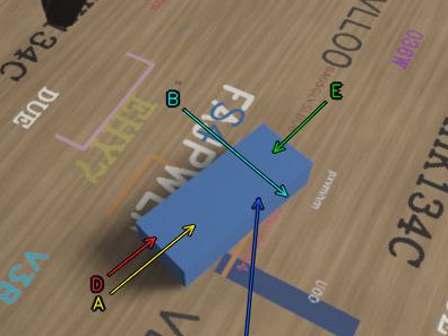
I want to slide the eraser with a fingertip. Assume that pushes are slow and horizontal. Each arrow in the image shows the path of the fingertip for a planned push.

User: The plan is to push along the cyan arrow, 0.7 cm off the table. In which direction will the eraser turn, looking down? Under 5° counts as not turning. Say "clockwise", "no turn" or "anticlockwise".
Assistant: clockwise
